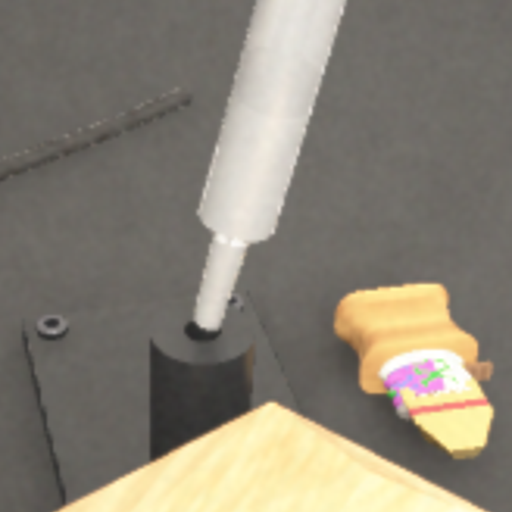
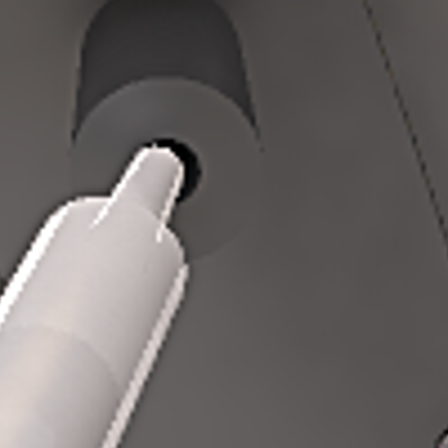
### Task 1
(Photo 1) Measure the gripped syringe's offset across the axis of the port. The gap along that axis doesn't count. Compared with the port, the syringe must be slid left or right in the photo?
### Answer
Left
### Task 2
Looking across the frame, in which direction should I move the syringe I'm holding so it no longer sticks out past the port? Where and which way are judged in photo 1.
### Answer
To the left.
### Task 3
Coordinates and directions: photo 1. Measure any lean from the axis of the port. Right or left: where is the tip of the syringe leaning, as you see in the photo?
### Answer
left
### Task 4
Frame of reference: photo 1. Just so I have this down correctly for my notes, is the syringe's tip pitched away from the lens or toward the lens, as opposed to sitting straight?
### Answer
Toward
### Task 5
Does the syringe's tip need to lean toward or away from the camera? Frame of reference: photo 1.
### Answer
It needs to lean away from the camera.
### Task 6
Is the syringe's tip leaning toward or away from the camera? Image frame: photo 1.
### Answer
It's leaning toward the camera.
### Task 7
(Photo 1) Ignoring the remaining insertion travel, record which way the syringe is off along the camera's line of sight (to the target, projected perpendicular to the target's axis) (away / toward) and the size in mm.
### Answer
Toward, 1.1 mm
